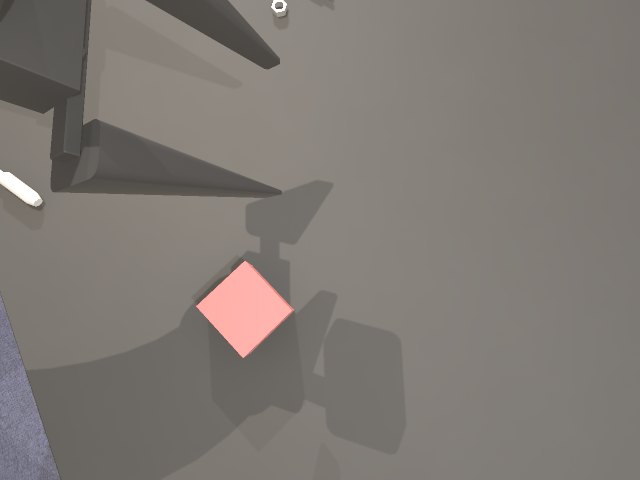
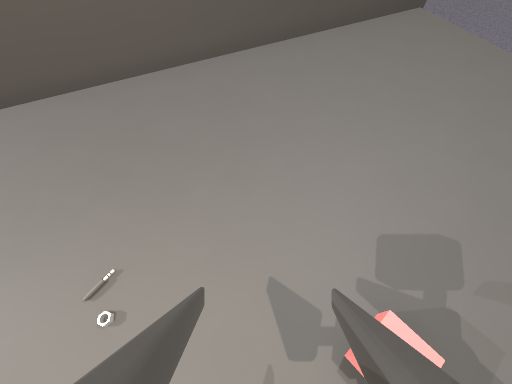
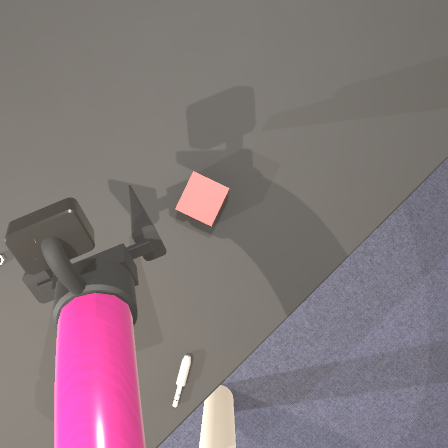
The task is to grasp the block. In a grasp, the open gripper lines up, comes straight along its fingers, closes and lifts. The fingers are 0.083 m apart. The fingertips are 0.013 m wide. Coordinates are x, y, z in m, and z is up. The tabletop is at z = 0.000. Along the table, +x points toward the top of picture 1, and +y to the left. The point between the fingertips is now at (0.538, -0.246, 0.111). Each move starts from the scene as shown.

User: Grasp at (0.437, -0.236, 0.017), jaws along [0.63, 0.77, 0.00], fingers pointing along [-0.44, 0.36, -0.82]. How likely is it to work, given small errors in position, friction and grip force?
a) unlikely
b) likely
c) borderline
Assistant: c

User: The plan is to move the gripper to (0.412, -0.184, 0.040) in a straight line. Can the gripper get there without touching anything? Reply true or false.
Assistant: true

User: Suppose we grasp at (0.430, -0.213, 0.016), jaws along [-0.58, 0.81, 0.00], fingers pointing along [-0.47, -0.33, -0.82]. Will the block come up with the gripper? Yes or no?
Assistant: Yes

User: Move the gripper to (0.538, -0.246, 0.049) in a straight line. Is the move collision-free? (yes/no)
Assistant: yes

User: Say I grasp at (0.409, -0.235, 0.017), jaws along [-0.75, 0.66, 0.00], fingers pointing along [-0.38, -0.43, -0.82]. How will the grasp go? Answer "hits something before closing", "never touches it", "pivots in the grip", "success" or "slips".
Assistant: success

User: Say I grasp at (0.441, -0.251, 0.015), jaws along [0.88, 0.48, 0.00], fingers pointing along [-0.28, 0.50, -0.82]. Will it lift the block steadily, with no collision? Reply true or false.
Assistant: false

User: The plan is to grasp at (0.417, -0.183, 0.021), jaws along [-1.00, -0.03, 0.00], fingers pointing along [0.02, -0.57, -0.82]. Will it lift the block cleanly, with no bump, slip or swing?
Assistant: No

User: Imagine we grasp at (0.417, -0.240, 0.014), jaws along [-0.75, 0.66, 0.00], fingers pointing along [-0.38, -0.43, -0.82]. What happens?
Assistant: It's held firmly, and lifts cleanly.

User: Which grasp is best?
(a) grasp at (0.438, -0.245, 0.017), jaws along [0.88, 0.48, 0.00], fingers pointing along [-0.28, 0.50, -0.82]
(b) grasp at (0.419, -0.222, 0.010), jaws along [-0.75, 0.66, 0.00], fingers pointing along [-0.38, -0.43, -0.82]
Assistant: (b)

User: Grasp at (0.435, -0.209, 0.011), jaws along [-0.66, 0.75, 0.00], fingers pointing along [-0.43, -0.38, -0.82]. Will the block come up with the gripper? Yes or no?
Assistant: Yes

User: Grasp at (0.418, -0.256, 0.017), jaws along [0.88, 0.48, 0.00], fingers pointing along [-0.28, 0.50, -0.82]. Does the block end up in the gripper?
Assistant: No.

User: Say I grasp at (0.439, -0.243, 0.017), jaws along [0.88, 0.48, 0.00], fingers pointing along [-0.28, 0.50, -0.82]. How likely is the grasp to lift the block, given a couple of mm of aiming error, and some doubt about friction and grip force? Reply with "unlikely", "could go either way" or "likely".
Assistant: unlikely
